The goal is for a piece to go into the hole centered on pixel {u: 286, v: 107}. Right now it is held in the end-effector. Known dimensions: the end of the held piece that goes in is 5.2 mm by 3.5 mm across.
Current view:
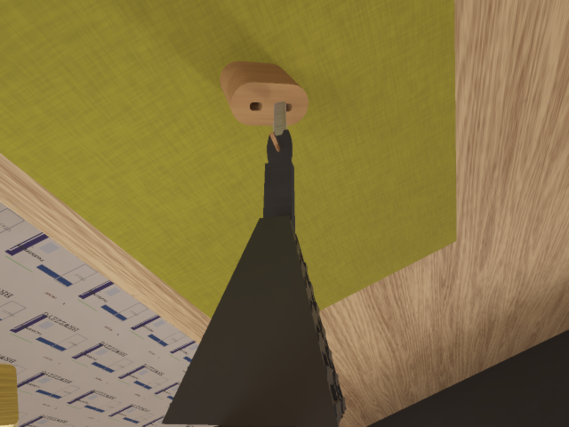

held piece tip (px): [280, 104]
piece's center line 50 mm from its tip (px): [279, 206]
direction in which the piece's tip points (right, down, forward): [0.00, -0.88, 0.48]
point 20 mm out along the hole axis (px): [300, 126]
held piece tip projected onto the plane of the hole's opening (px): [277, 101]
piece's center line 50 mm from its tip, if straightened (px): [324, 163]
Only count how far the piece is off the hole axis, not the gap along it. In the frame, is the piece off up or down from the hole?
up
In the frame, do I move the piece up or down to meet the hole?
down
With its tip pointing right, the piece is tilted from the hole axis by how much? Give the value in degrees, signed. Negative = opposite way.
16
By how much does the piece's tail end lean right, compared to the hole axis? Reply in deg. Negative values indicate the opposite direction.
-16
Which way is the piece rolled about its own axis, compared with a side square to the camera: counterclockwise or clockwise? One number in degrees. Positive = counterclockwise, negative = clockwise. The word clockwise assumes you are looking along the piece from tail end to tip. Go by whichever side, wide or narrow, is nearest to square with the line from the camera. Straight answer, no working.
16
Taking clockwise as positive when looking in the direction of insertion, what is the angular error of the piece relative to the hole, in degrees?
-26°
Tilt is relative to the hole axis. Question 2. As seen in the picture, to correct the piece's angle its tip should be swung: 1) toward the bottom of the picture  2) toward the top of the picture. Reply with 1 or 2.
1
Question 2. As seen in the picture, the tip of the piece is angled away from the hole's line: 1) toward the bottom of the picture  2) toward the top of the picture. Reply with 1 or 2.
2
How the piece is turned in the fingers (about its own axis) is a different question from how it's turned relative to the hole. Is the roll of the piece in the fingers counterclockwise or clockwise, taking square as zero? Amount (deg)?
counterclockwise, 4°
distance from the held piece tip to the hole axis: 5 mm
